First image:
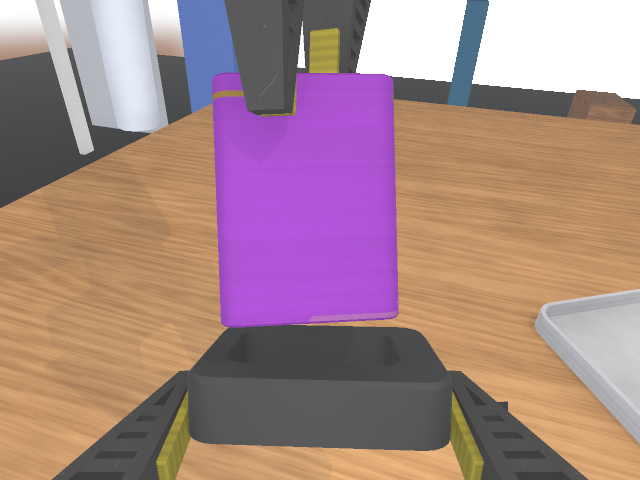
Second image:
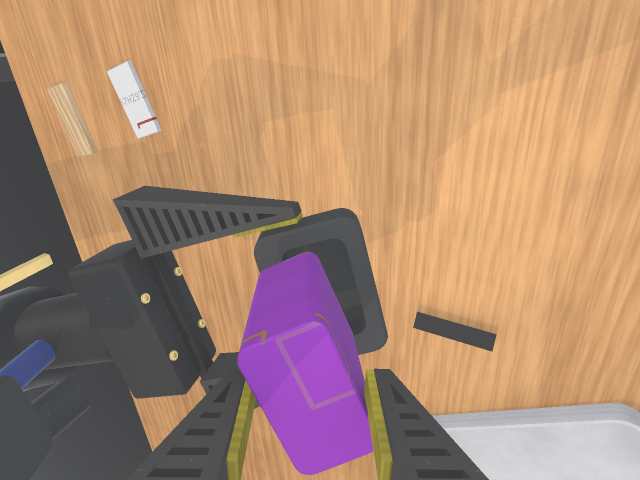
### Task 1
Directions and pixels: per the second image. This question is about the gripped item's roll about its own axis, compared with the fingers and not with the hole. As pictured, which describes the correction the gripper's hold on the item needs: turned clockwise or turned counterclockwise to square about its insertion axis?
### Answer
It needs to be turned clockwise.

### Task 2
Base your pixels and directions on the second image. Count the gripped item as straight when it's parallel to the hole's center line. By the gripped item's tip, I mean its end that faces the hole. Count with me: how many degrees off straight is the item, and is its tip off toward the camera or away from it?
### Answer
3 degrees, away from the camera.

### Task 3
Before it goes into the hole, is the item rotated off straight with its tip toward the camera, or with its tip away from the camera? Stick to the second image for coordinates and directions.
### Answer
It's rotated with its tip away from the camera.

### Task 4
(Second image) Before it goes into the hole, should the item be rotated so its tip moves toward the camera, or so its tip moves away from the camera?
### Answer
It should be rotated so its tip moves toward the camera.

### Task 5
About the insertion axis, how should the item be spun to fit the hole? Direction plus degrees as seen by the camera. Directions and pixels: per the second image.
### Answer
CW 8°

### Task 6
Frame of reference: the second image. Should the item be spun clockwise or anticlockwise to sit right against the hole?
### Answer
clockwise

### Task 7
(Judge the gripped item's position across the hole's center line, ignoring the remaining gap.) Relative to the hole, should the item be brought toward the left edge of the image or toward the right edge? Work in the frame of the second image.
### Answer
It should be brought toward the right edge.

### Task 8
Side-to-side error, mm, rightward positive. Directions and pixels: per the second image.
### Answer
-7.7 mm

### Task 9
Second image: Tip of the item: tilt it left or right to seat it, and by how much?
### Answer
Right by 2°

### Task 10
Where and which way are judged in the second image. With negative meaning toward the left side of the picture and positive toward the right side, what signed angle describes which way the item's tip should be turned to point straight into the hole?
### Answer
+2°

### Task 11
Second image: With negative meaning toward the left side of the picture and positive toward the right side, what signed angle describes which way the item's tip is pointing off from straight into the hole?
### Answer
-2°

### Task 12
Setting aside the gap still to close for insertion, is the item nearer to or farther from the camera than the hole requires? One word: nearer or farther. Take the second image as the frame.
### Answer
farther

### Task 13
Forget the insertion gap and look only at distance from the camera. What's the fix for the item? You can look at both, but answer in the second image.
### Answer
Move it toward the camera.
